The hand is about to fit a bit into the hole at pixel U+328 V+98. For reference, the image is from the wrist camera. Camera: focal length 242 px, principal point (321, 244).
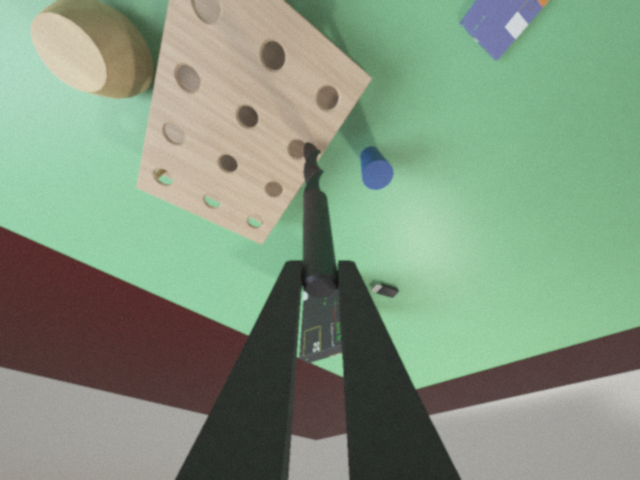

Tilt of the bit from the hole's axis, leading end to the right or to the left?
Left
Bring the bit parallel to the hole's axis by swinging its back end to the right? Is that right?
No
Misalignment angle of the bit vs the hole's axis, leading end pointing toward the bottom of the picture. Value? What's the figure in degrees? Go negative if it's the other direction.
-1
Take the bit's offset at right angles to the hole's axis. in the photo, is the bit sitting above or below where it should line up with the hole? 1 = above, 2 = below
2
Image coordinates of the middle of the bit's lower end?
(312, 148)
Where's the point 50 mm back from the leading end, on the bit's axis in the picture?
(314, 181)
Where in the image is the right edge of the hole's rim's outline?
(339, 98)
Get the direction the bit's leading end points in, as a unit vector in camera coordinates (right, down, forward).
[-0.05, -0.67, 0.74]
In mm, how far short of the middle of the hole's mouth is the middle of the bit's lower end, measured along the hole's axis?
Hard to tell when looking along the axis: about 0 to 12 mm. A side view would settle it.
